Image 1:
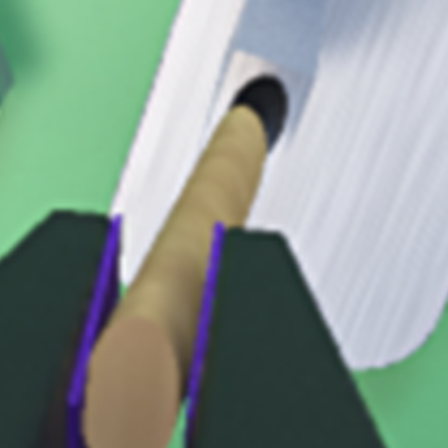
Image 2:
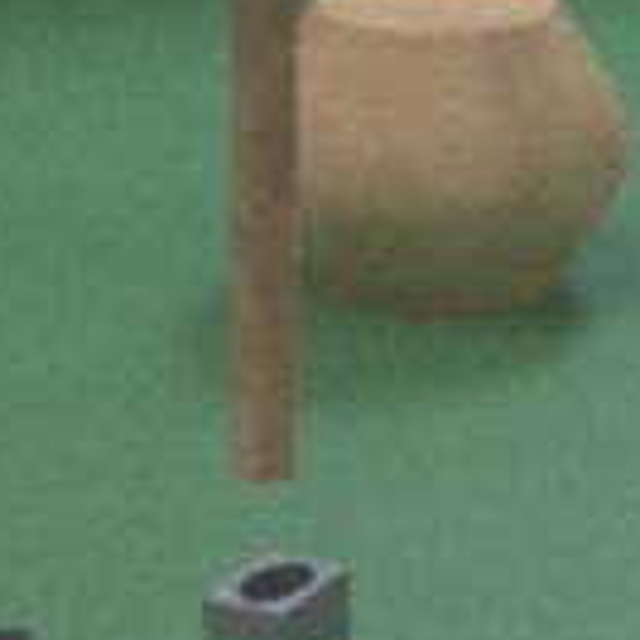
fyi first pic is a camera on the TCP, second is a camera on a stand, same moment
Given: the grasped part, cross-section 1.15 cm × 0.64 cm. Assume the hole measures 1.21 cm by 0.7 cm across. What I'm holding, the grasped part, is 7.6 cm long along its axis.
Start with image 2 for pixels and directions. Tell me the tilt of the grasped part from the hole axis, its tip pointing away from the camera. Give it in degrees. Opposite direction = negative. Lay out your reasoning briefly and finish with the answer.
If it were straight, the grasped part would be seen about 69° from end-on
It's seen about 81° from end-on
Its back end leans 81 - 69 = 12° away from the camera, so its tip points toward the camera
=> -12
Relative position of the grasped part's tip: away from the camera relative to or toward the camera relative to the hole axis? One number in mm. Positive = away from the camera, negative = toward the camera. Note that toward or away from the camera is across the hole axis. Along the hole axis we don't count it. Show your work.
Image 2: tip at (263, 475), hole at (276, 582)
Image 1: tip at (236, 158), hole at (255, 120)
Let g be the gap along the axis, d the offset away from image 2's camera, and s the offset to the right in image 2
s ≈ -1.1 mm
In image 2 it looks 11.1 mm out along the axis: 0.93 g + 0.38 d = 11.1
In image 1 it looks 4.5 mm out along the axis: 0.39 g - 0.86 d - 0.33 s = 4.5
Solving: g = 11.7 mm, d = 0.5 mm
=> 0.5
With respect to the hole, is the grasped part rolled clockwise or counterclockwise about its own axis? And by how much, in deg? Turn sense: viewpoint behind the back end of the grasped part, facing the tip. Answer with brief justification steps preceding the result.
Across its tip, its midline runs from (234, 474) to (292, 477)
Matched to the hole, that would run from (237, 473) to (290, 478)
So it's rolled about 14° counterclockwise
=> Counterclockwise, 14°
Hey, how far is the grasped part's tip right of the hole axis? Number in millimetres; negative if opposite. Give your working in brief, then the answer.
Tip at (263, 475), hole at (276, 582)
Gap along the axis ≈ 11.8 mm
Pushed straight in, it lands at (266, 580)
Its miss has a component of 9.9 px left
Scale that way ≈ 9.33 px/mm
Offset = 9.9 / 9.33 = 1.1 mm
=> -1.1
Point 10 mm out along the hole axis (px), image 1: (248, 154)
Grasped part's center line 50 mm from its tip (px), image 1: (179, 288)
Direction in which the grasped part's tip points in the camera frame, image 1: [0.08, -0.17, 0.98]
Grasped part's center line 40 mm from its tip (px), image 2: (264, 84)
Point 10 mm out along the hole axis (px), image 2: (274, 493)
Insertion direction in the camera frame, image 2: [-0.02, 0.87, 0.50]
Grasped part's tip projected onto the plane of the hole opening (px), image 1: (245, 117)
